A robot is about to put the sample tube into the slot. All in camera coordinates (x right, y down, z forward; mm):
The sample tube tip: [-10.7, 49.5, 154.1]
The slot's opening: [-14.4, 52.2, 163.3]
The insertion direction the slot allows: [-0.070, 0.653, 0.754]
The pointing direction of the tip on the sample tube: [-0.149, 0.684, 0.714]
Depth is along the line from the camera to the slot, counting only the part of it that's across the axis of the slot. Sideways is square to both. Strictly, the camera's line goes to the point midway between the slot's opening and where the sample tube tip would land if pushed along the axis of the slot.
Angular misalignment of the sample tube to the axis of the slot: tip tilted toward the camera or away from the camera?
Toward
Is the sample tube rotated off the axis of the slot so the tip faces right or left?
Left
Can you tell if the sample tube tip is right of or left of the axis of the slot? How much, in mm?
3.0 mm right
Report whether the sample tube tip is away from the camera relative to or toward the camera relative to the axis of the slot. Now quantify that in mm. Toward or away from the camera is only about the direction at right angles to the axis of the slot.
4.0 mm toward
